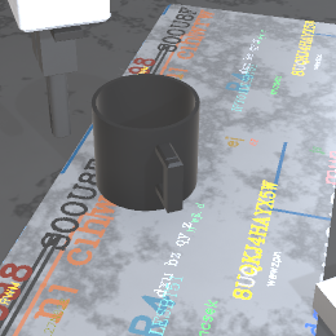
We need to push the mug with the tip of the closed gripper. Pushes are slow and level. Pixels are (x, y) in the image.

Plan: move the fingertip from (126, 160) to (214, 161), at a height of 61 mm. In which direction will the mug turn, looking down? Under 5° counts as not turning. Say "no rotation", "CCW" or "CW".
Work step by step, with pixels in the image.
In the image, it goes mostly right.
The center of mass is at (148, 151). Projected to the push's height, it's at (148, 120).
The push's line passes below the center of mass.
Pushing right, below the center of mass, turns it counterclockwise.
Answer: CCW
